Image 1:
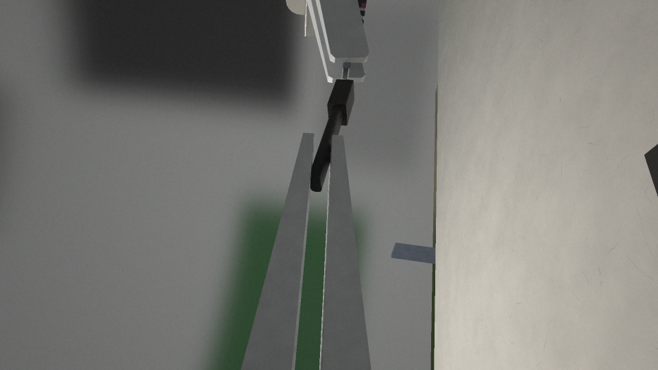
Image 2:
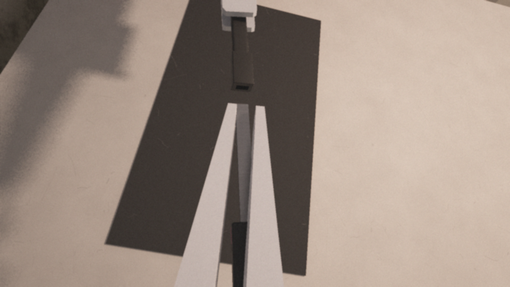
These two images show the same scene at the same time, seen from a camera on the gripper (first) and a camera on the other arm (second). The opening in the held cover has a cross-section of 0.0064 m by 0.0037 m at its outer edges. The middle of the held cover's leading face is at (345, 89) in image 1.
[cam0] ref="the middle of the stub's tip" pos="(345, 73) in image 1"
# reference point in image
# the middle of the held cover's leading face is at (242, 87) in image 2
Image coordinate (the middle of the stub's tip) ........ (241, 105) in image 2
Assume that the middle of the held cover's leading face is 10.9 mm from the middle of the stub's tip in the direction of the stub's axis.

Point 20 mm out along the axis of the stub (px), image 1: (340, 99)
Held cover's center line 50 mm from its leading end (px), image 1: (319, 169)
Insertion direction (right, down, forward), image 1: [0.12, -0.74, 0.66]
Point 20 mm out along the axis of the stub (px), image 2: (239, 71)
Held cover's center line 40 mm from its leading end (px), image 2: (238, 23)
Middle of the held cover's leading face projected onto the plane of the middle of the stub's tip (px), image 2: (243, 106)
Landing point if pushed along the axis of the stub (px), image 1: (347, 76)

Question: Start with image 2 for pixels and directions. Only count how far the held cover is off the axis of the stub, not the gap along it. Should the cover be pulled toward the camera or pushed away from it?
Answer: pulled

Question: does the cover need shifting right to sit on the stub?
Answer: no

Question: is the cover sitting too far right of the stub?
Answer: yes

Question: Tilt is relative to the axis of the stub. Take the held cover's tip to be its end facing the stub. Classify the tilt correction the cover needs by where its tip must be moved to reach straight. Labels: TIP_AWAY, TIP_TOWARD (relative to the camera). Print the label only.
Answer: TIP_TOWARD

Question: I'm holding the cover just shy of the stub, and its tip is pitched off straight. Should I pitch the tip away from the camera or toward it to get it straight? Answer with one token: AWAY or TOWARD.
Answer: TOWARD

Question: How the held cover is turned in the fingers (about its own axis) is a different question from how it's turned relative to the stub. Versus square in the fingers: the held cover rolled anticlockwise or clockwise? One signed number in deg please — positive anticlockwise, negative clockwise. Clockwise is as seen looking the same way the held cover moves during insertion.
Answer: 9

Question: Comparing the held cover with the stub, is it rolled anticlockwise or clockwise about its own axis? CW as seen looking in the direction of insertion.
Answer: Anticlockwise

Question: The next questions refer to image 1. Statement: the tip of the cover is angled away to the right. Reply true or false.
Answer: true
